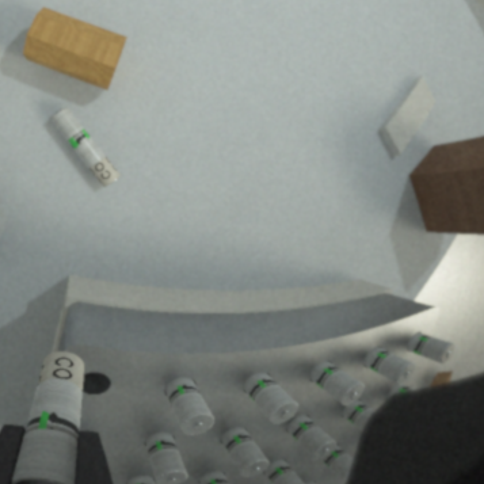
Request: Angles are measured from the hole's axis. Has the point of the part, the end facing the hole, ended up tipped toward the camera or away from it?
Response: Toward the camera
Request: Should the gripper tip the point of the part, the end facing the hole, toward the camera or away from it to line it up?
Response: Away from it
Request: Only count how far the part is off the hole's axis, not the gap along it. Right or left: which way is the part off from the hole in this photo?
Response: It's off to the left.
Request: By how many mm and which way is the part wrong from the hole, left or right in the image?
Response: 9 mm left
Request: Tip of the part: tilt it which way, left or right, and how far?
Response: 3° to the left
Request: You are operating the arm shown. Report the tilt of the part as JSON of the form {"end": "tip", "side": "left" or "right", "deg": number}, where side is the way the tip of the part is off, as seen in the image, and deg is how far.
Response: {"end": "tip", "side": "right", "deg": 3}
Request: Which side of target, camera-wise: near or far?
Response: Near.
